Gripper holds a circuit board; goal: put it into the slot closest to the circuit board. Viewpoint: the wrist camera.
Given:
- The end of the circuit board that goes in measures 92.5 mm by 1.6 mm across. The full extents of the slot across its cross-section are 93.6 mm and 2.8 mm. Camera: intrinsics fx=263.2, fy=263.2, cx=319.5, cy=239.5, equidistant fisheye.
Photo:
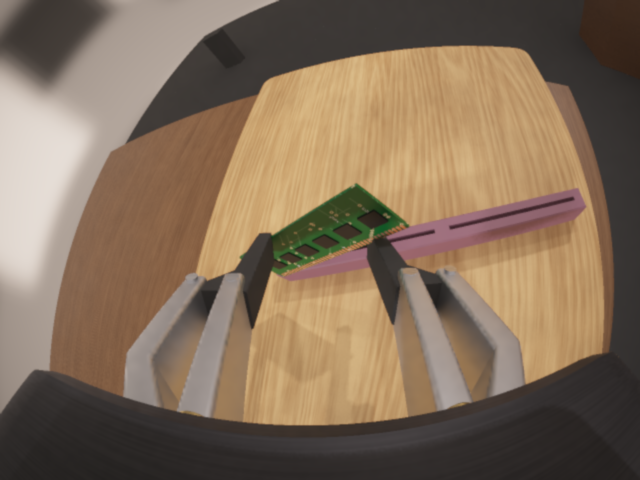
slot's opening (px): (359, 247)
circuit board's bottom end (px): (333, 256)
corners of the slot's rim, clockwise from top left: (293, 258), (432, 229), (433, 233), (294, 262)
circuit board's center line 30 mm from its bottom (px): (286, 233)
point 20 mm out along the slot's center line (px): (350, 235)
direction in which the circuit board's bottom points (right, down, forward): [0.75, 0.40, 0.53]
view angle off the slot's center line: 24°
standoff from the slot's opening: 25.6 mm
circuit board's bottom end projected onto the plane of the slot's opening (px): (347, 268)
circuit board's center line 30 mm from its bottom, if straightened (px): (309, 236)

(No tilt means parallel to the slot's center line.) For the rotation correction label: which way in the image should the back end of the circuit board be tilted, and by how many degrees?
Right, 26°

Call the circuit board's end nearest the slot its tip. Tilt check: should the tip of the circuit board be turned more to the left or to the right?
left

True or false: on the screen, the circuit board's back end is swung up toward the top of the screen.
True

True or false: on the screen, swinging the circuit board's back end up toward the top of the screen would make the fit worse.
True

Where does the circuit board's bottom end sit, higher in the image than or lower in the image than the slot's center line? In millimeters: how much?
lower, 12.5 mm

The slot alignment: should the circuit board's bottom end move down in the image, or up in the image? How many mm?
up, 12.5 mm

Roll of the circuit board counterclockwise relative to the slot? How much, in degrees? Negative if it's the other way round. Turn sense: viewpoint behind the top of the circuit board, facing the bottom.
-4

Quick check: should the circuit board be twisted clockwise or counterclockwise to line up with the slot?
counterclockwise
